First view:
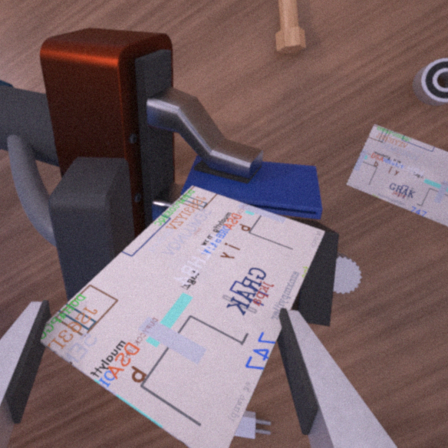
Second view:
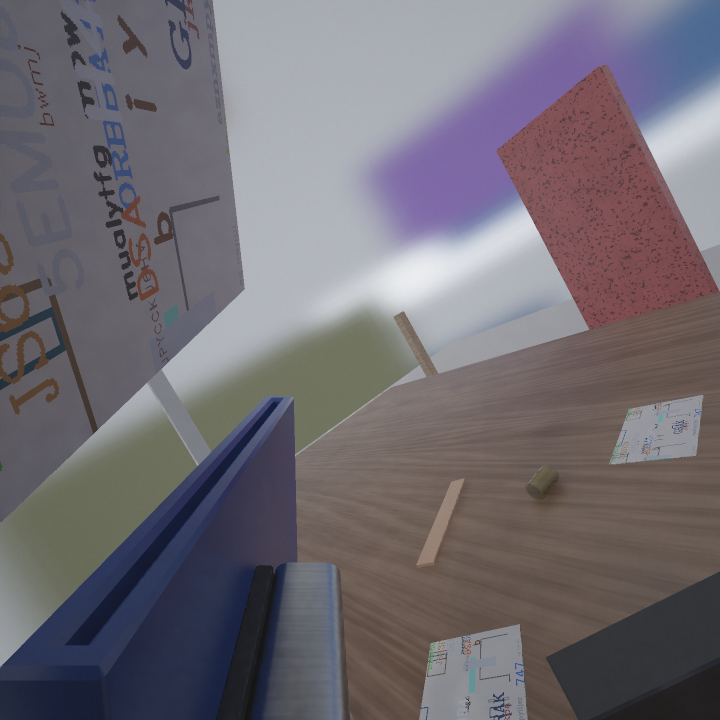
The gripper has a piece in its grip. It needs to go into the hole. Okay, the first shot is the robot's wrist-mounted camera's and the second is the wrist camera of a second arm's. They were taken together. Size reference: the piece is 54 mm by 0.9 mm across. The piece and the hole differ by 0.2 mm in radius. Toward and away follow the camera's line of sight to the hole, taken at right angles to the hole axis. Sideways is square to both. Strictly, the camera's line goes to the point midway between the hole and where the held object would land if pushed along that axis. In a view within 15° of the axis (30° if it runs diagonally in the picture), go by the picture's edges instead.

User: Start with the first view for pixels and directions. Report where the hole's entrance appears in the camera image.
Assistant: [248, 205]

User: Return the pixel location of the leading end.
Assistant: [253, 207]

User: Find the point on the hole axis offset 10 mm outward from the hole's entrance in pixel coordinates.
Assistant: [246, 219]

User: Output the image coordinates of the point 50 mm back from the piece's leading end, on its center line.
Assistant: [190, 291]

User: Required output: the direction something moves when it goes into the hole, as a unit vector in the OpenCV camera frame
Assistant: [0.26, -0.48, 0.84]

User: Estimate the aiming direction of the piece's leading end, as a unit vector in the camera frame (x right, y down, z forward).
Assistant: [0.54, -0.43, 0.72]

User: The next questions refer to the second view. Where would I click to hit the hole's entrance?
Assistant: [231, 452]

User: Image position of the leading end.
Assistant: [173, 355]

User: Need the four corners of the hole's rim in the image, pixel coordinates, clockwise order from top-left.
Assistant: [272, 399], [279, 399], [98, 622], [75, 622]

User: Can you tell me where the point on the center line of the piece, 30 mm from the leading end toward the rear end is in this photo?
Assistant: [110, 44]

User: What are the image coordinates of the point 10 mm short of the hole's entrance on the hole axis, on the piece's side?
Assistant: [227, 367]

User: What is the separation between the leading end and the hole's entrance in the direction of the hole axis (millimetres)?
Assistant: 11.1 mm

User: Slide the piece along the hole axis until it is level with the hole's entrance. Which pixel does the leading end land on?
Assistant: [179, 445]

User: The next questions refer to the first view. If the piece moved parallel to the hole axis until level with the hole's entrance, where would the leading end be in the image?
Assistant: [254, 192]

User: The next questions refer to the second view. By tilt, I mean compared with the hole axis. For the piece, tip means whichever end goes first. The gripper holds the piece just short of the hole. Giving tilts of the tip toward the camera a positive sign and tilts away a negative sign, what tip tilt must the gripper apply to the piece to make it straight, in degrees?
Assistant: +17°

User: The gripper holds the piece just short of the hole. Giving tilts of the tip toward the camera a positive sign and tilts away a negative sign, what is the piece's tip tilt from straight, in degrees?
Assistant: -17°

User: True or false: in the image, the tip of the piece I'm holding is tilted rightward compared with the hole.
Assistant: True

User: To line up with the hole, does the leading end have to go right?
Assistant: yes

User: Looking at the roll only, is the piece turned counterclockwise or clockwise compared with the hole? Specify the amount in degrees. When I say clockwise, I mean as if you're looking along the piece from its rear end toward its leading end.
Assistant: clockwise, 3 deg

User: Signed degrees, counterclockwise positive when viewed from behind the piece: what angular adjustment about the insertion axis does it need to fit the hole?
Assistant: +3

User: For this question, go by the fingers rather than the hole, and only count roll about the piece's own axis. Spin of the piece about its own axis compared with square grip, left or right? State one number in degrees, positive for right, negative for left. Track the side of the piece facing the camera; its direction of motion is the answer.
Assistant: 1

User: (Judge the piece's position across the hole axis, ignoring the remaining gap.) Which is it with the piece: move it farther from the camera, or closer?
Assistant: Move it closer to the camera, 4.6 mm.

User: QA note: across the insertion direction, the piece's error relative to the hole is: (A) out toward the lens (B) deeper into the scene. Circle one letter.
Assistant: B

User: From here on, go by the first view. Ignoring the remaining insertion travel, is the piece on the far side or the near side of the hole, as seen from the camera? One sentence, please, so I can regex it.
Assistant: It is on the near side.

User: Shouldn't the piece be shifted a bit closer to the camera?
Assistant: No
